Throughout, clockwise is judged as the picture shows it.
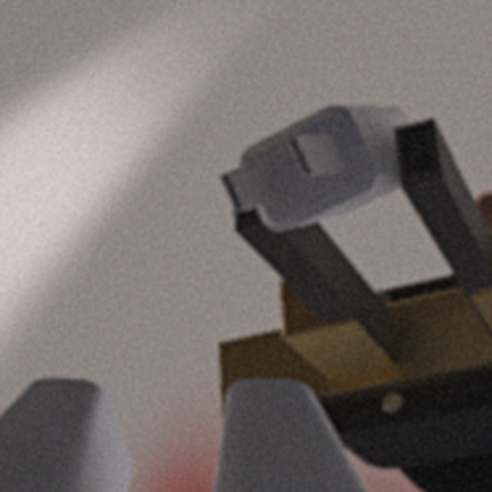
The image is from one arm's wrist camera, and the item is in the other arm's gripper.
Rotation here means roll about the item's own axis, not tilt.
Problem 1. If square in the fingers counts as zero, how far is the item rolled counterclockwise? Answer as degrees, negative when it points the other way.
11
